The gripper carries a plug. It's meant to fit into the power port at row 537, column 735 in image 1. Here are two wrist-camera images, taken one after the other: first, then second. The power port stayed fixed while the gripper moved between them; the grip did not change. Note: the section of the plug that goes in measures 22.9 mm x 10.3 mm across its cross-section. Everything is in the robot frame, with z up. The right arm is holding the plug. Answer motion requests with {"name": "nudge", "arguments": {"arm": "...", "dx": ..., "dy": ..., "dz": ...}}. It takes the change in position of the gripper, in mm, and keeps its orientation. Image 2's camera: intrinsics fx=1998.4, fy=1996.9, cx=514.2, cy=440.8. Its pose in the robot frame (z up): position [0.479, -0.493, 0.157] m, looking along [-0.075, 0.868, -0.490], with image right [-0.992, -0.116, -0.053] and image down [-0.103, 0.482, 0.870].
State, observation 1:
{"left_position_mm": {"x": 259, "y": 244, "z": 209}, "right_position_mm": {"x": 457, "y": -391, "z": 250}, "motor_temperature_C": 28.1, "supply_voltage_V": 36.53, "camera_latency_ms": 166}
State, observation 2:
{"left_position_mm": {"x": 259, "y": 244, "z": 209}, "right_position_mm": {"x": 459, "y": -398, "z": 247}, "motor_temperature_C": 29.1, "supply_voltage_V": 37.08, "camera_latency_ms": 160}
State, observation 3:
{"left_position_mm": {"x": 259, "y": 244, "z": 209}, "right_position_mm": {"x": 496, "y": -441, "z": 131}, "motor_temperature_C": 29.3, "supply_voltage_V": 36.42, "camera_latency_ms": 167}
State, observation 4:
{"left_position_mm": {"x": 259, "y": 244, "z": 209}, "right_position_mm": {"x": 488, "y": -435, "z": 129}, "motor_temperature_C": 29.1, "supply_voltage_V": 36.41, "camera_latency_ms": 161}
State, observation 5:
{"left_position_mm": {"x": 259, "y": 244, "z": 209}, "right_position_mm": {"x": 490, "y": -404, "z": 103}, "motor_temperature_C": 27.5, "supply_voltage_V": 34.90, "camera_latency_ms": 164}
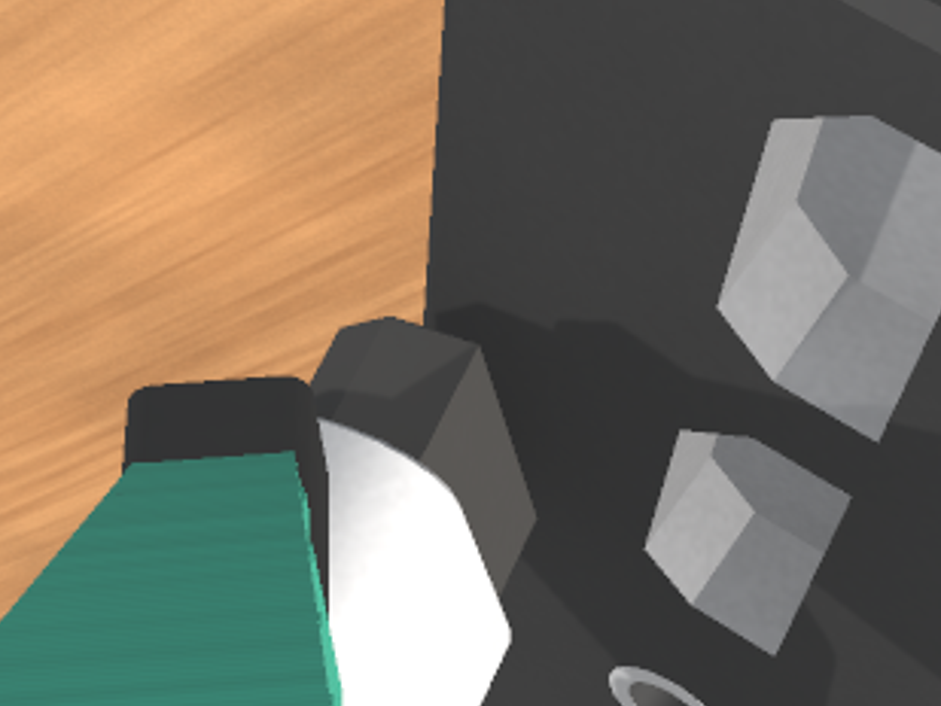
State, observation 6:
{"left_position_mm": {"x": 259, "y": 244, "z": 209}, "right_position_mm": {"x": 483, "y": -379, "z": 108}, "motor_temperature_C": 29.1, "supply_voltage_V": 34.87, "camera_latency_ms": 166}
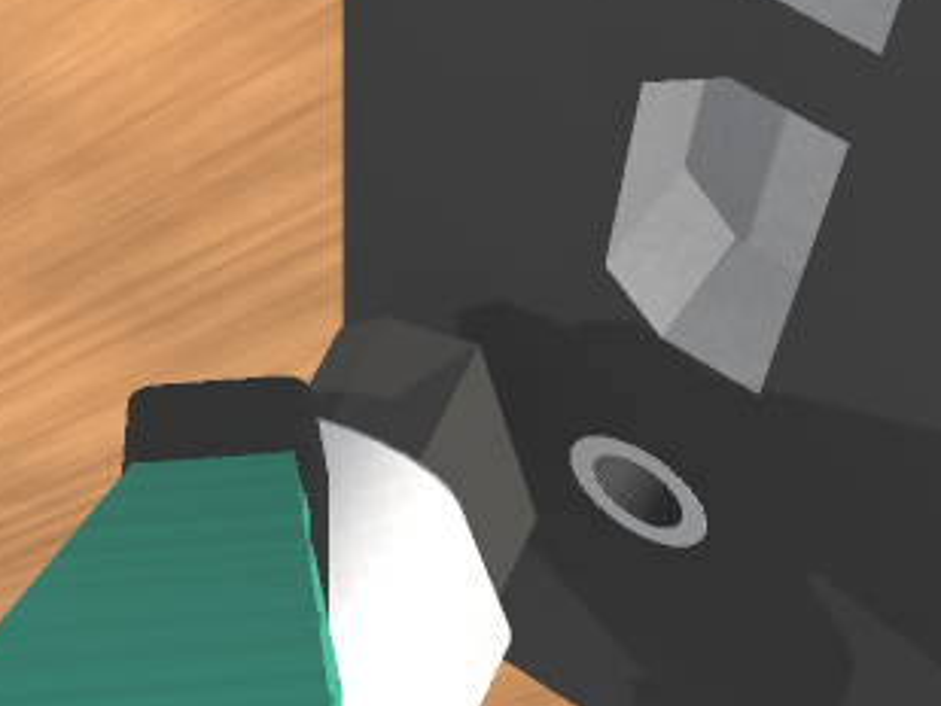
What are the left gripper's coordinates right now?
{"x": 259, "y": 244, "z": 209}
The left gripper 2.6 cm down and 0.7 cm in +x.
{"name": "nudge", "arguments": {"arm": "left", "dx": 7, "dy": 0, "dz": -26}}
